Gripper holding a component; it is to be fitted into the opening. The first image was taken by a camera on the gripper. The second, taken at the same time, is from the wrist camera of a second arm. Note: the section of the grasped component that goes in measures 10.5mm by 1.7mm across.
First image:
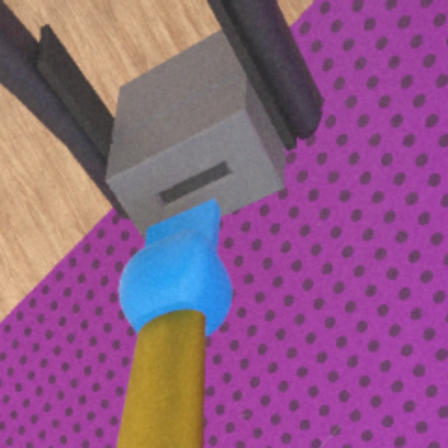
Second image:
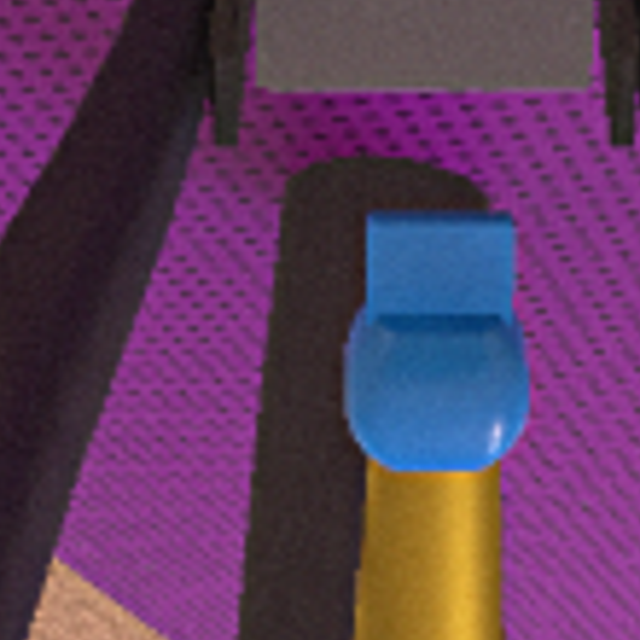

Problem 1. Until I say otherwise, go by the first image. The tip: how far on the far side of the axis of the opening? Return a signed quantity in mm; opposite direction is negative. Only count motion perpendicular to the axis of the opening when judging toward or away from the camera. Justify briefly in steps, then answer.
The first image: tip at (183, 217), opening at (194, 186)
The second image: tip at (441, 218), opening at (424, 45)
Let g be the gap along the axis, d the offset away from the first image's camera, and s the offset to the right in the first image
s ≈ -1.1 mm
In the first image it looks 3.9 mm out along the axis: 0.59 g + 0.81 d = 3.9
In the second image it looks 12.7 mm out along the axis: 0.88 g - 0.41 d - 0.26 s = 12.7
Solving: g = 12.2 mm, d = -4.1 mm
So: -4.1
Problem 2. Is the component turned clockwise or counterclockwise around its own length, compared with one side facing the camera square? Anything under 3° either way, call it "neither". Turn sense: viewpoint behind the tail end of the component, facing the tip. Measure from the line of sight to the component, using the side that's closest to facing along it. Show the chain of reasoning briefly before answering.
Across its tip, its midline runs from (151, 231) to (216, 203)
Square to the camera, that would run from (147, 214) to (219, 220)
So it's rolled about 32° counterclockwise
So: counterclockwise
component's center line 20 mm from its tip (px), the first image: (172, 323)
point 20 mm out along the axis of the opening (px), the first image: (185, 281)
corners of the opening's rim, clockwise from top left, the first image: (158, 196), (224, 164), (230, 175), (165, 207)
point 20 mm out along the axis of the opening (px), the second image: (422, 275)
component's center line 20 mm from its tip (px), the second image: (435, 434)
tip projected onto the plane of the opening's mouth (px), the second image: (443, 73)
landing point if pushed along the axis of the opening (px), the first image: (189, 160)
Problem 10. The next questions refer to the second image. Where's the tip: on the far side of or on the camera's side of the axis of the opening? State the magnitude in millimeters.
4.0 mm to the camera's side
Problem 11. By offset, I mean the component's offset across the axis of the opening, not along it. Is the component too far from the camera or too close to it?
Too close to the camera, by 4.0 mm.
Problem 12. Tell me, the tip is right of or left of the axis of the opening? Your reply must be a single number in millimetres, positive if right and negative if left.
+1.3
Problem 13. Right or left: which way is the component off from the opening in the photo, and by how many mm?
Right, 1.3 mm
